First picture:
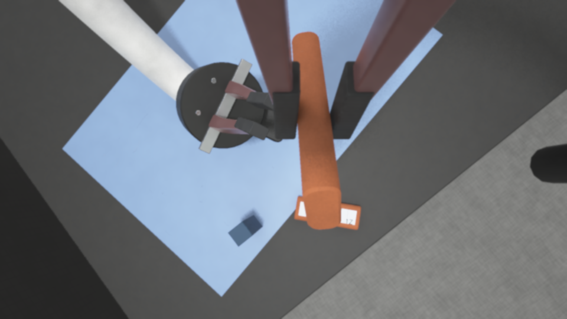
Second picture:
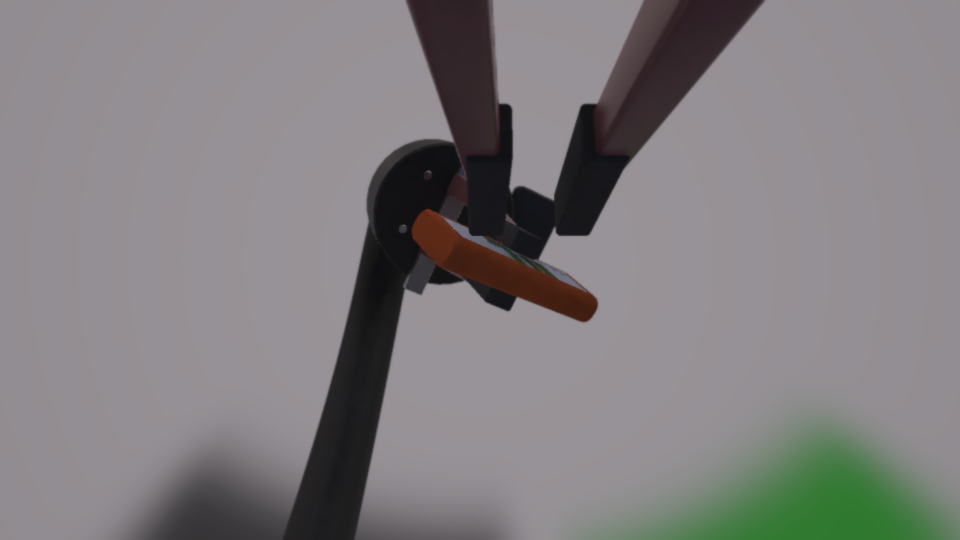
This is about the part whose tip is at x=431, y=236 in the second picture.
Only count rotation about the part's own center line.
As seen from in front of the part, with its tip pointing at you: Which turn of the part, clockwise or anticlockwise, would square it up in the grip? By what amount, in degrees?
8 deg anticlockwise
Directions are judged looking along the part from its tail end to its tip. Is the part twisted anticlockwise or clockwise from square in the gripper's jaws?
anticlockwise
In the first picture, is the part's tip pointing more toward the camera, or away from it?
away
